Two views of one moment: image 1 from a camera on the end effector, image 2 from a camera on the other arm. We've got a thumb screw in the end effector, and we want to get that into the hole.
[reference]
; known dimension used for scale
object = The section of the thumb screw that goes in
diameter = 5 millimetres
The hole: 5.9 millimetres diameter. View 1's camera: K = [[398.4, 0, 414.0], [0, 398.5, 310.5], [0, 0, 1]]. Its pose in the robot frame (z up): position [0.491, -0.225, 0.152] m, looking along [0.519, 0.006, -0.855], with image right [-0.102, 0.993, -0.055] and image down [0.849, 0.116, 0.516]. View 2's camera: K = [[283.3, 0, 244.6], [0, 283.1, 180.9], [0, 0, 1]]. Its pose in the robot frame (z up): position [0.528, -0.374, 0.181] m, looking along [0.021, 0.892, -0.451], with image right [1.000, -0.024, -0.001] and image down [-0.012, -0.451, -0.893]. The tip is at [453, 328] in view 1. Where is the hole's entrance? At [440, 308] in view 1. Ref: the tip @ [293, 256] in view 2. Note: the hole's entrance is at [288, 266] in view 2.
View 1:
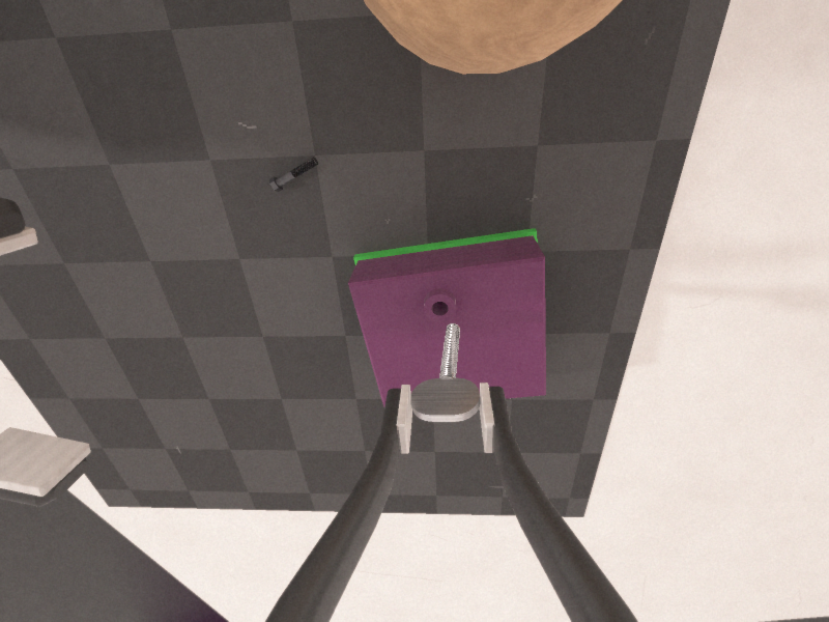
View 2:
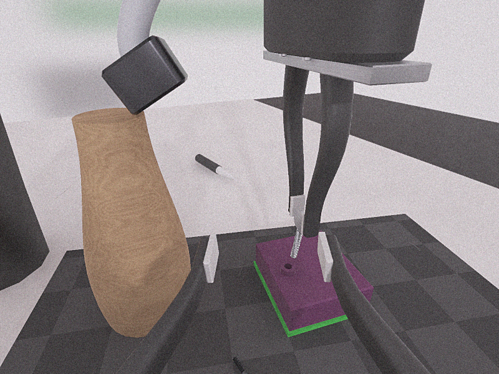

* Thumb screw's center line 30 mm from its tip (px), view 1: [446, 391]
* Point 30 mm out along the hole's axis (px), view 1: [439, 360]
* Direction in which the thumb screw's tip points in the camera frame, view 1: [0.15, -0.58, 0.80]
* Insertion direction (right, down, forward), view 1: [0.06, -0.52, 0.85]
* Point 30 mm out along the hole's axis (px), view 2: [291, 233]
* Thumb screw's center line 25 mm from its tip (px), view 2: [299, 230]
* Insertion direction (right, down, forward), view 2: [0.00, 0.89, 0.45]
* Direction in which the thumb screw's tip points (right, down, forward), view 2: [-0.09, 0.85, 0.52]
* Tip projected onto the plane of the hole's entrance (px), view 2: [293, 261]
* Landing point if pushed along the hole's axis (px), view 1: [452, 321]

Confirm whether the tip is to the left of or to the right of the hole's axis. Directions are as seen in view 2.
Right

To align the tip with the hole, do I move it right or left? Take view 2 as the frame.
Left

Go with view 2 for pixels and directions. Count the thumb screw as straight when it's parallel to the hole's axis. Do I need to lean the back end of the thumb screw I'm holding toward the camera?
No.

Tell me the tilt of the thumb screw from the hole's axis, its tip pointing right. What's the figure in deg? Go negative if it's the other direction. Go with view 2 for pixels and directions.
-6

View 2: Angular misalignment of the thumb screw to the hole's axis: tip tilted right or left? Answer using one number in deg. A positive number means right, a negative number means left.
-6

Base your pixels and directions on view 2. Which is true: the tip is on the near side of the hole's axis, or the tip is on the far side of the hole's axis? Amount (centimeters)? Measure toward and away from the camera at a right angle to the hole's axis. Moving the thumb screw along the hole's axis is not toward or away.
Far side, 0.62 cm

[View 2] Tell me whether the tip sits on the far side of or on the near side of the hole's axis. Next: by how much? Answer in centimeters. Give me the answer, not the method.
Far side, 0.62 cm

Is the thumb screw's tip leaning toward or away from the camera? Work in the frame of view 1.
It's leaning toward the camera.
